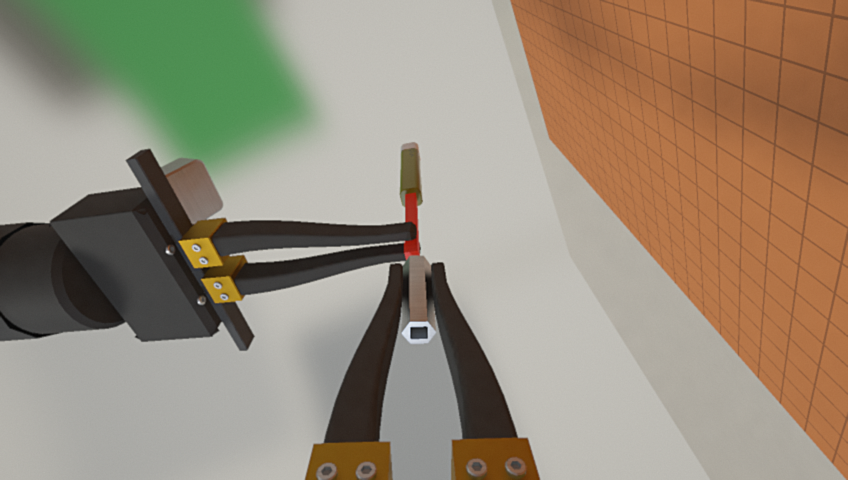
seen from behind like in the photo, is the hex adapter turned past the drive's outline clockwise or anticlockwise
clockwise
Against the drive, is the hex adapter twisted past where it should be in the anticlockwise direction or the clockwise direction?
clockwise
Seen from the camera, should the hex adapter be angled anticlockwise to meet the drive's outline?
Yes
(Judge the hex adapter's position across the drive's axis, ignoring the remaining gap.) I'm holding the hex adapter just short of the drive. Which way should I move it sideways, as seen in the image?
Left.
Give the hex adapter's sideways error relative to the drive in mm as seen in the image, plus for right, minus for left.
+1.9 mm
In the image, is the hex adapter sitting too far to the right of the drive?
Yes
